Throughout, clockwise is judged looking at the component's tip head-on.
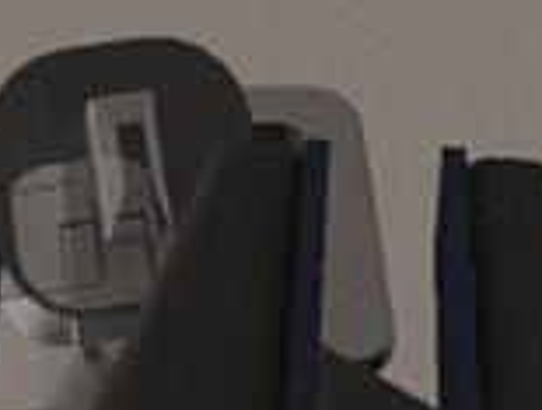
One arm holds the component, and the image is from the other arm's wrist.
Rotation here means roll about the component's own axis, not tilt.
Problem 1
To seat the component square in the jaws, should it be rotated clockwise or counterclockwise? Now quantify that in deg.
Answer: Clockwise, 7.2°
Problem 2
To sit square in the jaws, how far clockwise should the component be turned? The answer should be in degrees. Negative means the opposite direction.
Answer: 7.2
